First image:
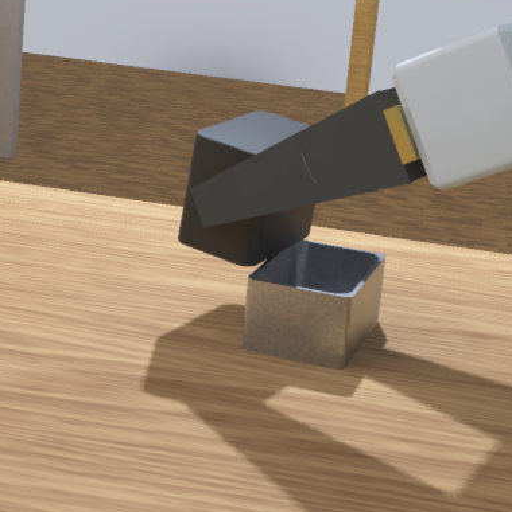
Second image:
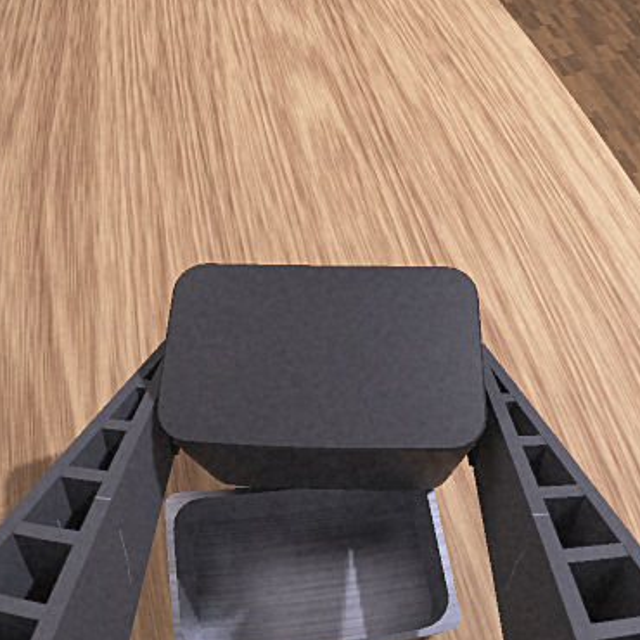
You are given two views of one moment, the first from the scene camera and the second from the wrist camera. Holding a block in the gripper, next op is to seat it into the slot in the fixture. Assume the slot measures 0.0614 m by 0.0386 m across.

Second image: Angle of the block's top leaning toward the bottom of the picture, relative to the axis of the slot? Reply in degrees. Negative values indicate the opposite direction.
6
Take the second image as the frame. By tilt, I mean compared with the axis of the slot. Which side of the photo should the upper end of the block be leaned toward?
The right.
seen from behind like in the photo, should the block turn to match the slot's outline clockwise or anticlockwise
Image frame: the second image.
anticlockwise
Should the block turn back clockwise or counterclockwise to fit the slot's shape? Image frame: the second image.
counterclockwise
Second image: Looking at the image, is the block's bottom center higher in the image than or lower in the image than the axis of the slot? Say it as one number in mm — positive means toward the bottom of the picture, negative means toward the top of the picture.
-36.8
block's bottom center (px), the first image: (245, 237)
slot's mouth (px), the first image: (320, 265)
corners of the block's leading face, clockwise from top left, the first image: (173, 240), (241, 208), (312, 233), (249, 269)
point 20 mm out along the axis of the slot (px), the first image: (325, 218)
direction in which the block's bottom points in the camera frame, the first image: [-0.18, 0.94, 0.28]
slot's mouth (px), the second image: (307, 565)
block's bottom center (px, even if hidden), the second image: (330, 417)
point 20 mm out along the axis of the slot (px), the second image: (305, 551)
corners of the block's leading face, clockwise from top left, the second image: (220, 347), (445, 351), (450, 487), (208, 481)
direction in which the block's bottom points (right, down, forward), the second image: [0.01, 0.55, 0.84]
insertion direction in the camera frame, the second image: [-0.03, 0.64, 0.77]
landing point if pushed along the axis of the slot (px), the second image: (330, 422)
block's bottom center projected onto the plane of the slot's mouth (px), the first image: (244, 244)
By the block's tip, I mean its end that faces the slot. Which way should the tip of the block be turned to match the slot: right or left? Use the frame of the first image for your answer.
Right
